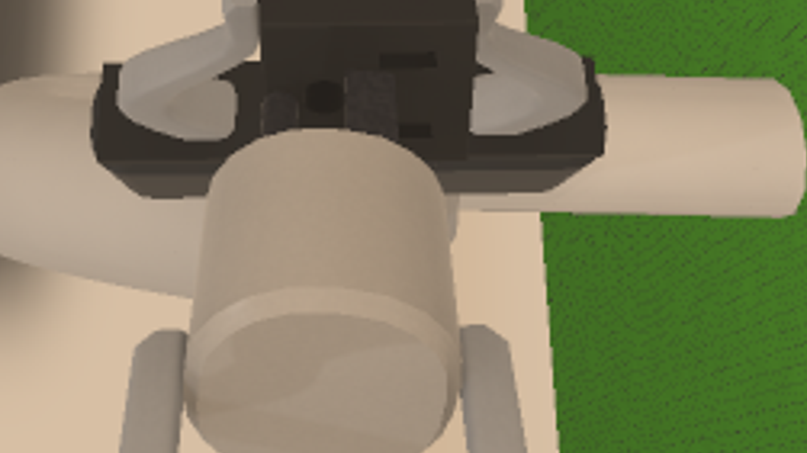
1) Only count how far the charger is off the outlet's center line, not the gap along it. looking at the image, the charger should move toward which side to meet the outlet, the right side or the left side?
the right side
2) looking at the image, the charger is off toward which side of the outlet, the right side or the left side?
the left side
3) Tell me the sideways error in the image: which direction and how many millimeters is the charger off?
Left, 5.9 mm
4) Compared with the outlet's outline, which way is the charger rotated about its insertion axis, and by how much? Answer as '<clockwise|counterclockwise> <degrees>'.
clockwise 7
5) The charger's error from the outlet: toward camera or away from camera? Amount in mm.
Away from camera, 1.0 mm.
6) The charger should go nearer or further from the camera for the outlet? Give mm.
Nearer, 1.0 mm.
